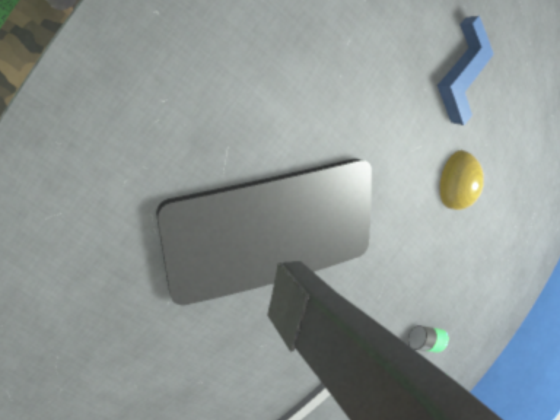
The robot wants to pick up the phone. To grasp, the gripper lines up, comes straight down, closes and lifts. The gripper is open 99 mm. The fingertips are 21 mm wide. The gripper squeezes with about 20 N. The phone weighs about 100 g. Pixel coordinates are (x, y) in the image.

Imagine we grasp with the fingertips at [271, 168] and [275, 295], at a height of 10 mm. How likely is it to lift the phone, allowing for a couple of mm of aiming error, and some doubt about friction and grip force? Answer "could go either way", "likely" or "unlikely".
could go either way
